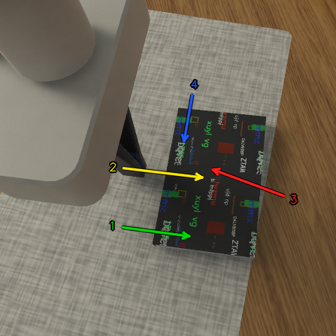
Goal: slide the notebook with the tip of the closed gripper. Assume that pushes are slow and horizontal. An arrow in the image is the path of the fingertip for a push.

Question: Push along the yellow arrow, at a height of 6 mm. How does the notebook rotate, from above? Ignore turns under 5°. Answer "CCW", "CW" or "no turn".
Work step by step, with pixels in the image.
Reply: The push goes from (123, 168) to (202, 177).
In the image, it goes mostly right.
The center of mass is at (213, 178).
The push's line passes through the center of mass.
Pushing right, through the center of mass, slides it with almost no turn.
Answer: no turn
